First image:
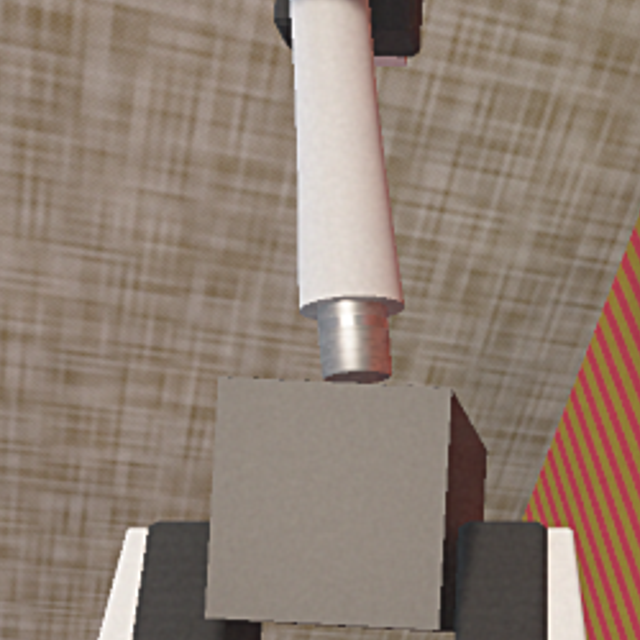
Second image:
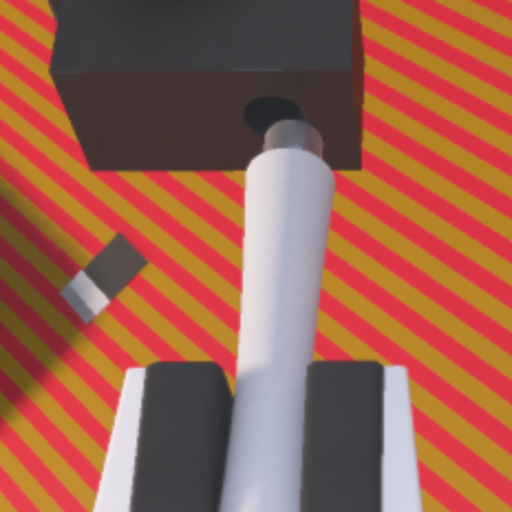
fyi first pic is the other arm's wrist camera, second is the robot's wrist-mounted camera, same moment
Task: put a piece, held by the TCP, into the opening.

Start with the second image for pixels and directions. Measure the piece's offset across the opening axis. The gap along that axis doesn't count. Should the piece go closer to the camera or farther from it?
Farther

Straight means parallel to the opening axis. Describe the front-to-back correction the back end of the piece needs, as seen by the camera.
Leaning away from the camera

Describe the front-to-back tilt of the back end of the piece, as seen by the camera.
Leaning toward the camera

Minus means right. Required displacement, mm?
2.1 mm

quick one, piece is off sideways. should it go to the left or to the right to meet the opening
to the left
